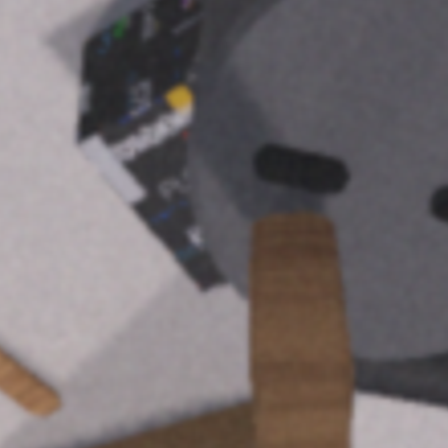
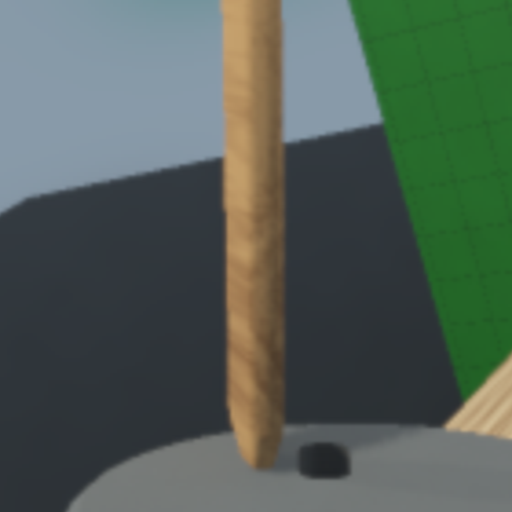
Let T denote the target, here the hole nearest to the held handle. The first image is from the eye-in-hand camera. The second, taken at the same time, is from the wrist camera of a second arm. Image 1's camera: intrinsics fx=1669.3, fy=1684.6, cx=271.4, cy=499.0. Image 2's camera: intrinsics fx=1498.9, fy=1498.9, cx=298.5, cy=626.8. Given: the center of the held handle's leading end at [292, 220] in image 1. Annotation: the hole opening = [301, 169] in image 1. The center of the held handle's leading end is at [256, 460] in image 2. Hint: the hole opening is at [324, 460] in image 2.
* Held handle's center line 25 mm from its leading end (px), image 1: [296, 289]
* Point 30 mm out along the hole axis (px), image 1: [307, 248]
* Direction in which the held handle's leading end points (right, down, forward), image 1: [-0.01, -0.47, 0.88]
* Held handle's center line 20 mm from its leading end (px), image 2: [254, 258]
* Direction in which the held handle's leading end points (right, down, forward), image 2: [0.00, 0.92, 0.39]
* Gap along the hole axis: 0.0001 m
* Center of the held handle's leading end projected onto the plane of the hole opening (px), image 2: [256, 461]
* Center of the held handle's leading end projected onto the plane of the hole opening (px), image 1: [292, 220]
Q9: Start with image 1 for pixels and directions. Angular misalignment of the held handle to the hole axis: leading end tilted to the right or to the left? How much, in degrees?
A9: 0°
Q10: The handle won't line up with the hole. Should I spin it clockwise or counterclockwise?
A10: Spin it 16° clockwise.
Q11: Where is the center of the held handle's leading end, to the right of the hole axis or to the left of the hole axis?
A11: Left
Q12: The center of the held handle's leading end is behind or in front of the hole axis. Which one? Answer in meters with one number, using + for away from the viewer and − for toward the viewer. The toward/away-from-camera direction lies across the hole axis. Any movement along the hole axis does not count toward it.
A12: 0.0067
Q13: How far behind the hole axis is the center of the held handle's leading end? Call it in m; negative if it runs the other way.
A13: 0.0067
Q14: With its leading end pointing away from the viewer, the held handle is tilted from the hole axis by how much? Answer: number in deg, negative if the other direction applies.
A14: 0
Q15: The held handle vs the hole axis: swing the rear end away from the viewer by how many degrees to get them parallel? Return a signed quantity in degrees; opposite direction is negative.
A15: 0
